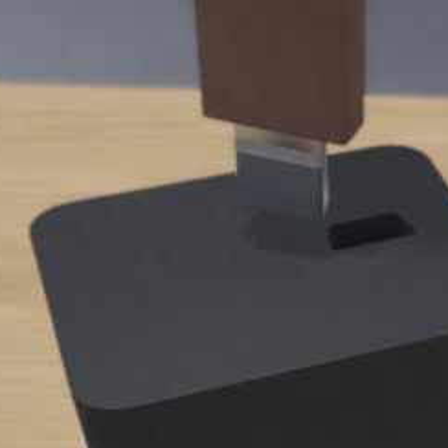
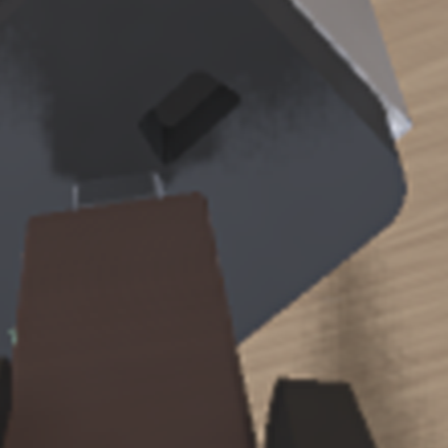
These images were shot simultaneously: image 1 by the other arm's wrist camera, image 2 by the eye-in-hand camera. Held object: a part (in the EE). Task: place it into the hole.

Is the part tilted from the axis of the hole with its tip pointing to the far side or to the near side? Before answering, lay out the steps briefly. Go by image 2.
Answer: If it were straight, the part would be seen about 23° from end-on
It's seen about 19° from end-on
Its back end leans 23 - 19 = 4° to the near side, so its tip points to the far side
Answer: far side

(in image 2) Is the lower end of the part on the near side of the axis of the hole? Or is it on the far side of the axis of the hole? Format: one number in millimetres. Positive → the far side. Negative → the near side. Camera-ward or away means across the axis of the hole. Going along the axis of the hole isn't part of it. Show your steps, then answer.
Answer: Image 2: tip at (118, 200), hole at (186, 115)
Image 1: tip at (287, 205), hole at (368, 230)
Let g be the gap along the axis, d the offset away from image 2's camera, and s the offset to the right in image 2
s ≈ -6.6 mm
In image 2 it looks 9.5 mm out along the axis: 0.34 g + 0.94 d + 0.05 s = 9.5
In image 1 it looks 3.9 mm out along the axis: 0.84 g - 0.45 d - 0.3 s = 3.9
Solving: g = 6.6 mm, d = 8.1 mm
Answer: 8.1

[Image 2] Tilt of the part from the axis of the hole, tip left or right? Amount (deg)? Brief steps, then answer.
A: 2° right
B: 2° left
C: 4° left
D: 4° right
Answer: Tip at (118, 200)
50 mm back along its center line: (129, 404)
If it were straight, that would be at (87, 440)
The difference has a component of 38.7 px right
At about 12.3 px/mm, that's 38.7 / 12.3 = 3.1 mm
Its back end leans asin(3.1 / 50) = 4° that way, so its tip points left
Answer: C

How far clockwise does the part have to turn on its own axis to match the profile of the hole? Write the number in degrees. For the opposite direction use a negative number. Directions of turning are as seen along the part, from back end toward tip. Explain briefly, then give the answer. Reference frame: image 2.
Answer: Across its tip, its midline runs from (71, 207) to (166, 193)
Matched to the hole, that would run from (84, 231) to (153, 168)
So it's rolled about 35° clockwise
Answer: -35
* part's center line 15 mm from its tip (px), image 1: (283, 97)
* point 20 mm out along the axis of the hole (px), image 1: (355, 94)
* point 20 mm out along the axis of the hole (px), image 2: (183, 183)
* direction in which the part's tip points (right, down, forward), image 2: [-0.04, -0.43, 0.90]
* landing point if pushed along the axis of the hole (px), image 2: (121, 177)
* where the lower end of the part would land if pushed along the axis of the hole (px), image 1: (293, 248)
